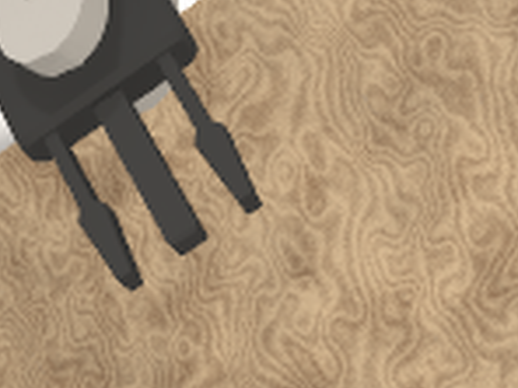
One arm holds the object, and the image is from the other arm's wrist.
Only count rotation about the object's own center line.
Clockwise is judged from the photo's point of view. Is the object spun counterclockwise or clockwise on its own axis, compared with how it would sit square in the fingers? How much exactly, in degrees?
14 degrees clockwise

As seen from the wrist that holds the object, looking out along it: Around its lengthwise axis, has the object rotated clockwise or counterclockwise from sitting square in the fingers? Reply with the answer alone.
Counterclockwise

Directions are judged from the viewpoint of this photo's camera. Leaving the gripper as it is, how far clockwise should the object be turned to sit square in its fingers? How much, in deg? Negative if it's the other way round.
-14

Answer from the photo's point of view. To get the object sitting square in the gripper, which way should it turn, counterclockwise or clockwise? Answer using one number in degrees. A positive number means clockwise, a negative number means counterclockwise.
-14

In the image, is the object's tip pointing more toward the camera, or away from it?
Toward
